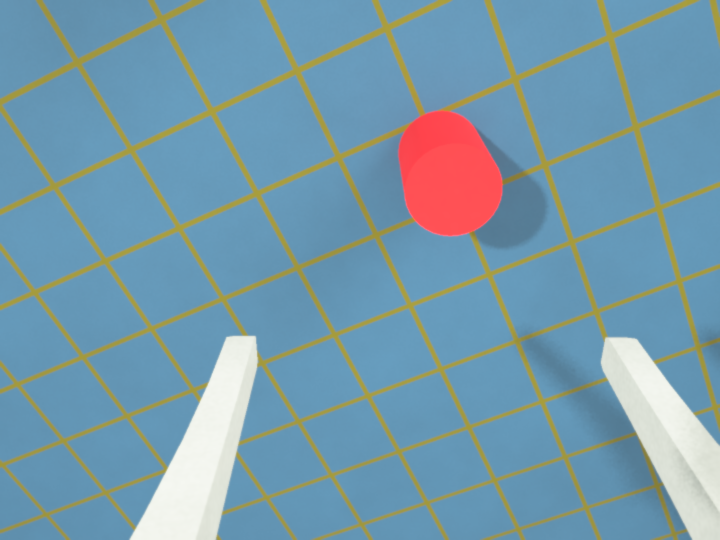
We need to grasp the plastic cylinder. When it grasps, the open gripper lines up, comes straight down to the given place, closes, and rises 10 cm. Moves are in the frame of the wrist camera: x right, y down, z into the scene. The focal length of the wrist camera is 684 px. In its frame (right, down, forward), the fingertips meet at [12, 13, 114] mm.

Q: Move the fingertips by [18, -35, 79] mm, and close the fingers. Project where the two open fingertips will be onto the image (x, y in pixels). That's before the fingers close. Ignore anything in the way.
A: [362, 194] and [567, 195]

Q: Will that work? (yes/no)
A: no

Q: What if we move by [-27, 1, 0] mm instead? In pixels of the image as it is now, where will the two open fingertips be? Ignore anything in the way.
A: [94, 354] and [440, 356]

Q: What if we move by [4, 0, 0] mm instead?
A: [281, 348] and [628, 350]

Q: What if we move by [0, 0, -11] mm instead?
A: [246, 356] and [627, 358]

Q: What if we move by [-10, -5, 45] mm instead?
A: [241, 305] and [490, 306]

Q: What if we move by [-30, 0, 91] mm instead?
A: [201, 314] and [394, 314]

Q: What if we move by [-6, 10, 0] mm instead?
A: [221, 409] and [568, 411]
